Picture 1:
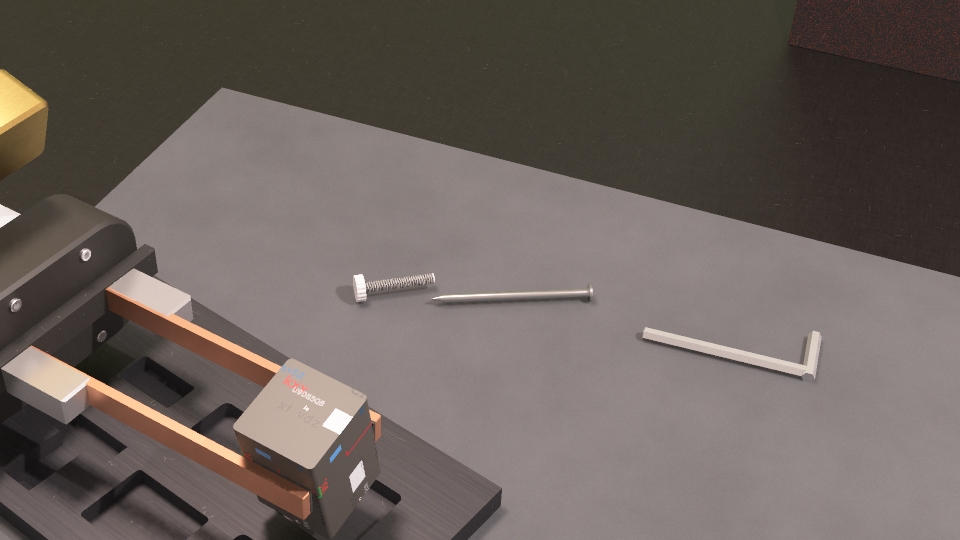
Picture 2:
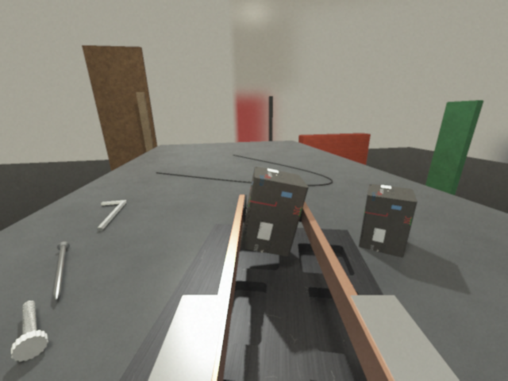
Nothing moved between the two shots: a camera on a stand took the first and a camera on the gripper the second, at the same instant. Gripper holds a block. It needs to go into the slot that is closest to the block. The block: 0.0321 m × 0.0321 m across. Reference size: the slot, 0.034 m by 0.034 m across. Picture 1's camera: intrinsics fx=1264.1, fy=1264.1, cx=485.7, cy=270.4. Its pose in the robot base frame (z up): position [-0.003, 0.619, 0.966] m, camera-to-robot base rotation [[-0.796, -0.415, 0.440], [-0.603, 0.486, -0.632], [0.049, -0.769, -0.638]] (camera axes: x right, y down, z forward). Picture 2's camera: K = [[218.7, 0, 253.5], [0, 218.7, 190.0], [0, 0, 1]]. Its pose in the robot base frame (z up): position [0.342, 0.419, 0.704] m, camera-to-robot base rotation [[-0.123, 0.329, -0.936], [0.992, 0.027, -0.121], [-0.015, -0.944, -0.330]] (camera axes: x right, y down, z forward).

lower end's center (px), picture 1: [319, 484]
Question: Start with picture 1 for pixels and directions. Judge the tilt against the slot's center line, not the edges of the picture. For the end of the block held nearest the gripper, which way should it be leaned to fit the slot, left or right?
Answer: right
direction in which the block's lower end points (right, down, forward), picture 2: [-0.19, 0.93, 0.30]
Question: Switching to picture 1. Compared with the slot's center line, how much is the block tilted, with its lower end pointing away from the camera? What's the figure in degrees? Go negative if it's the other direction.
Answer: 10
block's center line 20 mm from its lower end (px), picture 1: [311, 455]
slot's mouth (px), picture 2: [255, 253]
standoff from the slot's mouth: 13.5 mm
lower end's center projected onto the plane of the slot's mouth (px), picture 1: [321, 509]
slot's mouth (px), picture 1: [338, 502]
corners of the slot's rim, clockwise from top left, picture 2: [237, 239], [279, 241], [278, 270], [227, 266]
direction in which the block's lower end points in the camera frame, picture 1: [0.03, 0.63, 0.77]
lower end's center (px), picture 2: [264, 239]
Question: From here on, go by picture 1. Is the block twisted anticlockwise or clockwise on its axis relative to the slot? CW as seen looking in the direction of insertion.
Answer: anticlockwise
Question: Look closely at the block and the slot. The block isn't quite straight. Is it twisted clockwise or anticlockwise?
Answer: anticlockwise
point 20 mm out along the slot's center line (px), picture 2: [255, 229]
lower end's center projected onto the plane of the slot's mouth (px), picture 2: [264, 255]
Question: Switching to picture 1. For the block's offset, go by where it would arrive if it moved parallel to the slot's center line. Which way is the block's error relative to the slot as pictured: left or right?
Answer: Left
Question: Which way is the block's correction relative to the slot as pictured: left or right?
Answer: Right
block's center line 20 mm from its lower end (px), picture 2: [270, 213]
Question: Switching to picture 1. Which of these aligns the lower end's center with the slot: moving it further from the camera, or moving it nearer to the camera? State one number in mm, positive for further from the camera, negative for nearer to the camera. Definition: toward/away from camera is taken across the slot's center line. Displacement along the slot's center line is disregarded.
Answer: 2.7
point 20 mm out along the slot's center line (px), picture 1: [336, 465]
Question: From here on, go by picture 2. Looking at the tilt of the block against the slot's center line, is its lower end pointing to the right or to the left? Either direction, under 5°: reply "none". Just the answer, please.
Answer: left
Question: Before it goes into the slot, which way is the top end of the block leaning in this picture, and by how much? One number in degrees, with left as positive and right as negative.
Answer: -12°
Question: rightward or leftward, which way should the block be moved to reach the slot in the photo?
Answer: leftward
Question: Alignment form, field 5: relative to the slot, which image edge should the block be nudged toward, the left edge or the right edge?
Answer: Left edge
